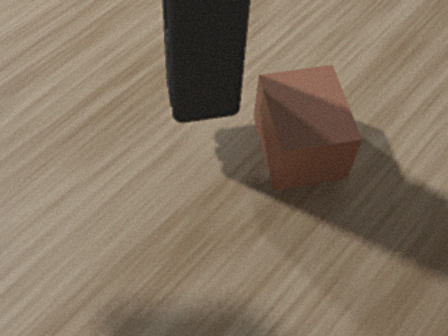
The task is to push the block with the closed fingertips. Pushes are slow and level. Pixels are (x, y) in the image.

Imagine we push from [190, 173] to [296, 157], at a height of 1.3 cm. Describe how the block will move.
It slides, and turns counterclockwise by about 30° (seen from above).
